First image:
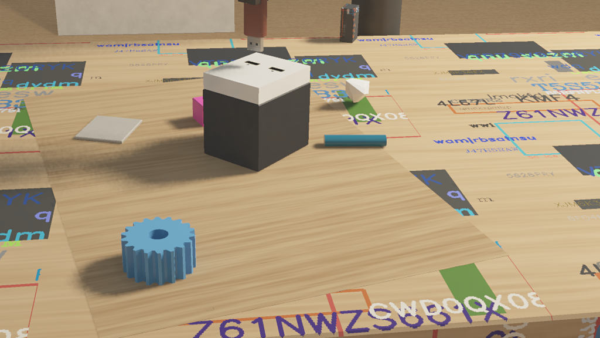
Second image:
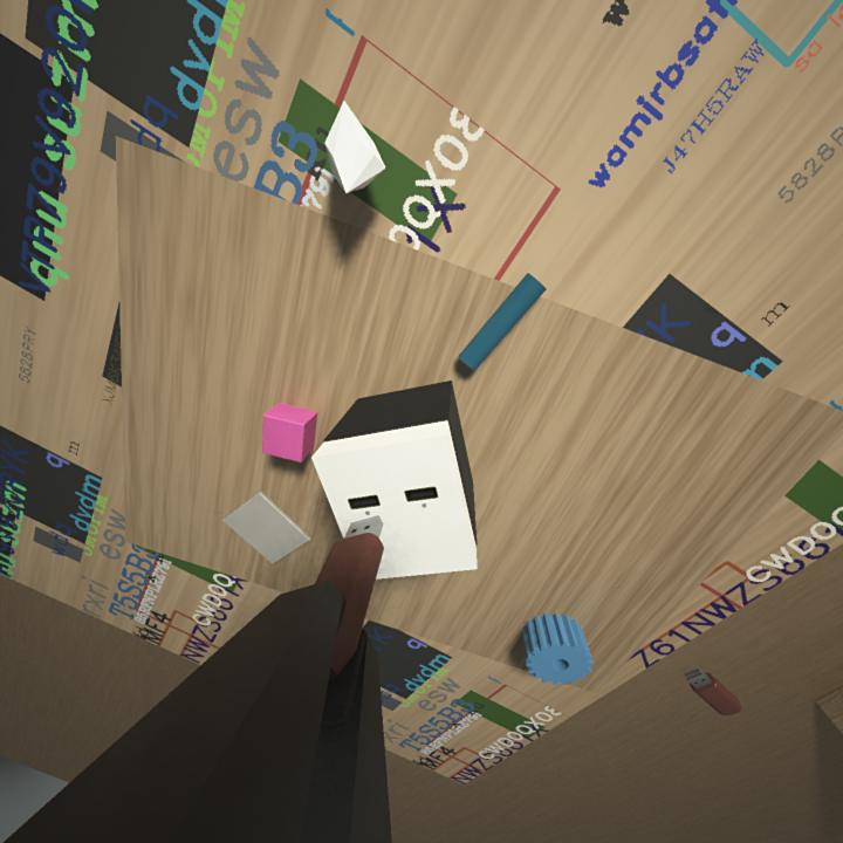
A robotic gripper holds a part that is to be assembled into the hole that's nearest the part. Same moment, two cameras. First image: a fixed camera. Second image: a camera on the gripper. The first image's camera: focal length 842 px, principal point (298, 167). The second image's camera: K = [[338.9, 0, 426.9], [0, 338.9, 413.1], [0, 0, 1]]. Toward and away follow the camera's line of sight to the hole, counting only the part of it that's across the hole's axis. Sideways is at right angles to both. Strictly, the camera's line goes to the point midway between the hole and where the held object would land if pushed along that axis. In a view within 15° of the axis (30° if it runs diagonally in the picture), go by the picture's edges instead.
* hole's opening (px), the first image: (252, 63)
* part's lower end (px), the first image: (255, 50)
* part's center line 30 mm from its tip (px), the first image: (255, 12)
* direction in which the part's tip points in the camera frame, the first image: [-0.03, 0.90, 0.43]
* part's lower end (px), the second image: (367, 523)
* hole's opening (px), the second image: (364, 502)
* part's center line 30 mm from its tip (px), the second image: (341, 592)
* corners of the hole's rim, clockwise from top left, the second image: (347, 499), (376, 495), (380, 505), (351, 509)
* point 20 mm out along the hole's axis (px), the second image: (349, 537)
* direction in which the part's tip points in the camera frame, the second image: [0.09, -0.38, 0.92]
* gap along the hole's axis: 12 mm
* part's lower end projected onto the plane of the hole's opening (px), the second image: (374, 503)
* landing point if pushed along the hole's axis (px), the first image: (255, 64)
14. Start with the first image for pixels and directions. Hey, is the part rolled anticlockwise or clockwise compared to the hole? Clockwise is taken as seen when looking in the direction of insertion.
anticlockwise
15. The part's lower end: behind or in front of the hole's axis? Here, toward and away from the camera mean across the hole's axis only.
in front
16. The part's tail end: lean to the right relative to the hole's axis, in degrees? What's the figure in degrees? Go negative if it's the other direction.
0
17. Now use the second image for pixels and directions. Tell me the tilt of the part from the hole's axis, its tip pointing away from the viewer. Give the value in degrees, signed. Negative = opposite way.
0
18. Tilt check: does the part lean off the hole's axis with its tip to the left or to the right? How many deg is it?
0°
